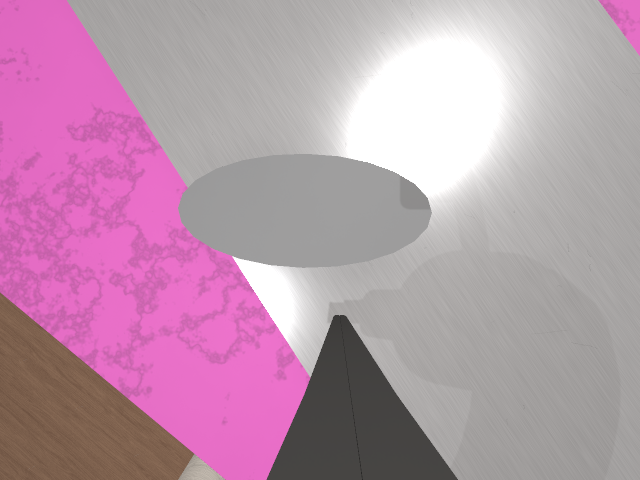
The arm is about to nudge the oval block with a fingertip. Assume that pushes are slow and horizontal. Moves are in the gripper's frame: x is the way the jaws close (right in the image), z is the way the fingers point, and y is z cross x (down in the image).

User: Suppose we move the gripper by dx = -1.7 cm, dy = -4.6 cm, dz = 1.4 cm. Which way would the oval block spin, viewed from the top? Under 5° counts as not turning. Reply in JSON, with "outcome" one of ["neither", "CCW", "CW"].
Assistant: {"outcome": "neither"}

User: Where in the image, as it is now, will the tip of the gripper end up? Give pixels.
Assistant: [310, 232]

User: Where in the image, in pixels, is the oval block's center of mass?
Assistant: [306, 214]
